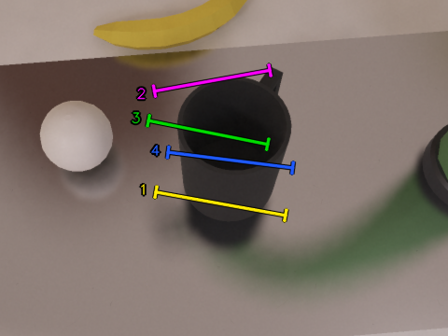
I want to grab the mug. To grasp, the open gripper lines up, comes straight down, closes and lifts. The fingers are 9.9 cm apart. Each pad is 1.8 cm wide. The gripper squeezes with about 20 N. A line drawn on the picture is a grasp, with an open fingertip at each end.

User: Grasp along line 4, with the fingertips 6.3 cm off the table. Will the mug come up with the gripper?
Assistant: Yes.
